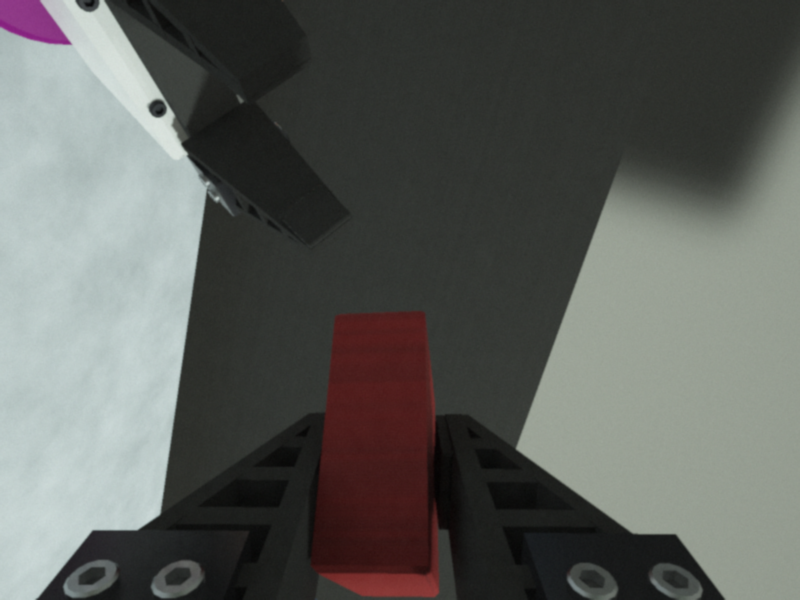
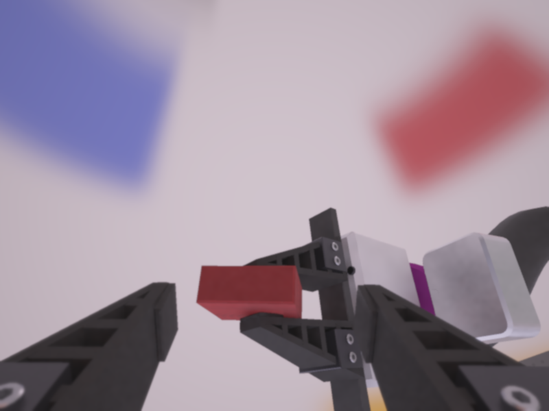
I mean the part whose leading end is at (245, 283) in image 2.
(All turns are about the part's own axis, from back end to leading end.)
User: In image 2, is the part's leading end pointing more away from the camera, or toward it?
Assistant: toward
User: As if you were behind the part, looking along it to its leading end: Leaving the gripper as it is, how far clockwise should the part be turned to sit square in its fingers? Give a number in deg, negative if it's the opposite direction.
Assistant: +7
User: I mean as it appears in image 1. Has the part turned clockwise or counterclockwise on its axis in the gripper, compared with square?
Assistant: counterclockwise
